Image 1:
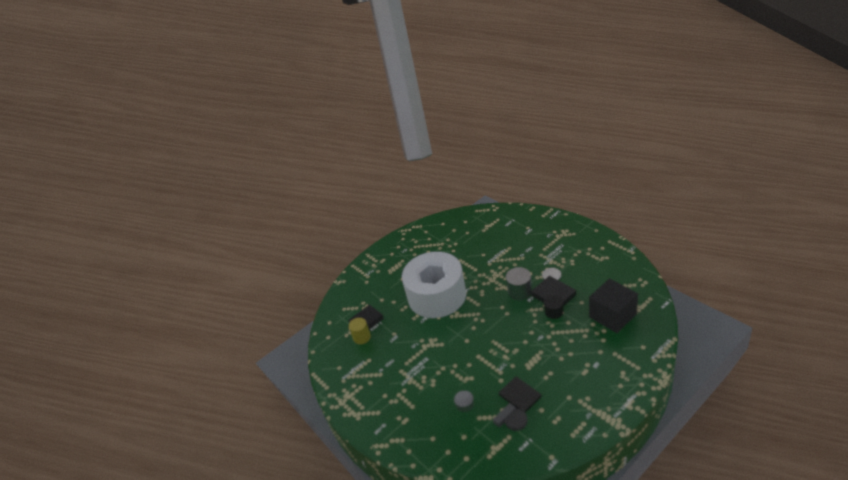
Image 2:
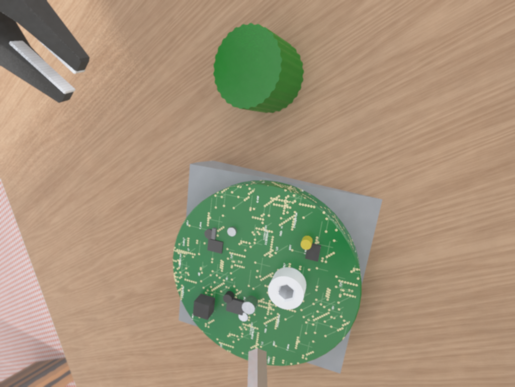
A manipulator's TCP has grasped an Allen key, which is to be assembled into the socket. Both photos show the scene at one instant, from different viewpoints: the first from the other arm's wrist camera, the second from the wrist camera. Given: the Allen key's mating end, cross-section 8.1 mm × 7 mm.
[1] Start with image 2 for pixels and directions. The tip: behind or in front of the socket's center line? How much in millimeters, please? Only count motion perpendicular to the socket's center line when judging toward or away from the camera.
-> 3 mm behind
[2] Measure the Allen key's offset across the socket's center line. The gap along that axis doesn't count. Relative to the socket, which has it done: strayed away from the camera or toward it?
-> away
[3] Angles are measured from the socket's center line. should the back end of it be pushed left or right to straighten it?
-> left
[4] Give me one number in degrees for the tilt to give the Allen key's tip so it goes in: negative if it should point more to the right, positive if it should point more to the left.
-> -19°
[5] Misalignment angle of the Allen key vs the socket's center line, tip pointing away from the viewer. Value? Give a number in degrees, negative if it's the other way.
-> -10
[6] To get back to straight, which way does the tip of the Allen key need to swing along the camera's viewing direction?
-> Away from the camera
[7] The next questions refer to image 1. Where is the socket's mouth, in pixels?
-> (431, 272)
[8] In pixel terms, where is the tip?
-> (418, 157)
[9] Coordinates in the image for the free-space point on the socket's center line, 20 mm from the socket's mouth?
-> (420, 224)
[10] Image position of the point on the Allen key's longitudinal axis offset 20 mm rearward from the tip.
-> (402, 83)
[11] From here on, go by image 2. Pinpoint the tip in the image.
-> (257, 353)
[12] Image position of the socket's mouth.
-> (285, 293)
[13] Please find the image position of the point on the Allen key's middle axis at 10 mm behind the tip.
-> (257, 379)
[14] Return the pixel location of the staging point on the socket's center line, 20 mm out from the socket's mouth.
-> (277, 315)
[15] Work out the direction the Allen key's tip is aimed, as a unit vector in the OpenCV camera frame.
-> [0.00, -0.45, 0.89]
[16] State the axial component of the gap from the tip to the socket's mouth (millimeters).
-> 43
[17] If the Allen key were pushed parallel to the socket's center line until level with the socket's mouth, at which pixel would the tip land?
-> (280, 296)
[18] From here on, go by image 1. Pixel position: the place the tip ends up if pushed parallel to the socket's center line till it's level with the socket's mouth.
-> (443, 271)
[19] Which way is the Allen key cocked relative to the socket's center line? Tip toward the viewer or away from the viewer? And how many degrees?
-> 22° toward
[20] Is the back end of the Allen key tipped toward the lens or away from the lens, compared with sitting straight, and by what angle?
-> Away from the lens, 22°
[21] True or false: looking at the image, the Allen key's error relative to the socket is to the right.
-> True
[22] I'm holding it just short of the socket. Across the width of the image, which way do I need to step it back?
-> To the left.
